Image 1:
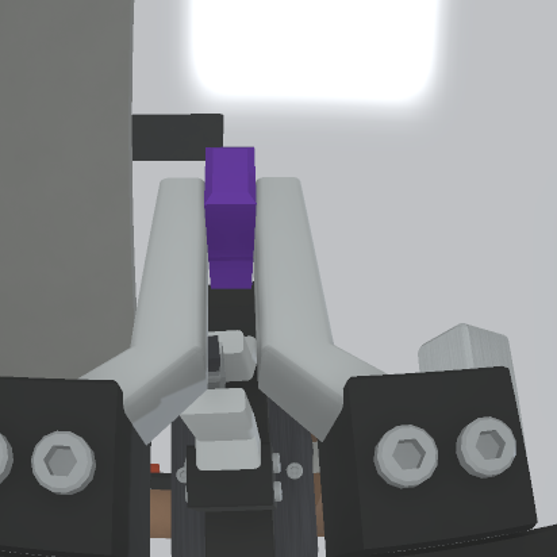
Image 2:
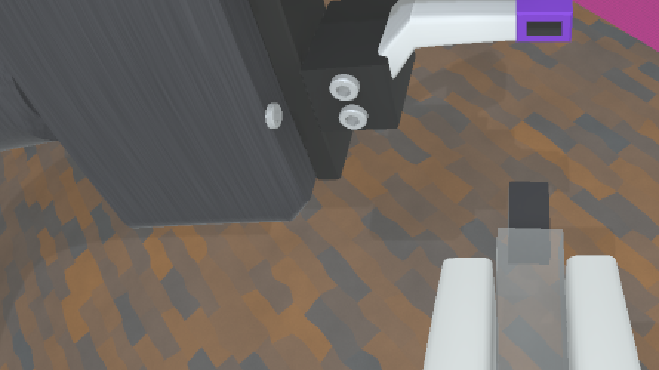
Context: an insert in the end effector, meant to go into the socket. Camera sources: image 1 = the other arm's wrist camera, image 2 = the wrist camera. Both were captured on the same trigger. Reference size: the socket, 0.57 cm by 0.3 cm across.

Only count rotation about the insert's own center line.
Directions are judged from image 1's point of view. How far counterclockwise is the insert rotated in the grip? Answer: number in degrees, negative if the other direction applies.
5
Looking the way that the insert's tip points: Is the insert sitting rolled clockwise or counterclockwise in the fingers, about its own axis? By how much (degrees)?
clockwise, 5°
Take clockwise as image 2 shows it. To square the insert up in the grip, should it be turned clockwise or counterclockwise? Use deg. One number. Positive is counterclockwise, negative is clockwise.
5
